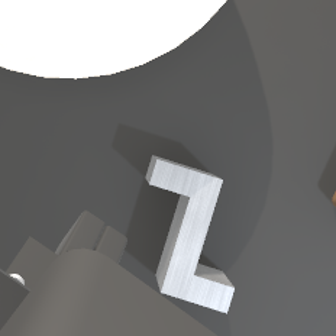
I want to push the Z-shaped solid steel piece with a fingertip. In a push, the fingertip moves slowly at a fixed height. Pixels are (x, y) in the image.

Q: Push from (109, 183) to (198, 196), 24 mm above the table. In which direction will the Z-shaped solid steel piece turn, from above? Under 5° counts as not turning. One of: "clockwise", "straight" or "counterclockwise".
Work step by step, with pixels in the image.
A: In the image, it goes mostly right.
The center of mass is at (187, 229).
The push's line passes above the center of mass.
Pushing right, above the center of mass, turns it clockwise.
Answer: clockwise
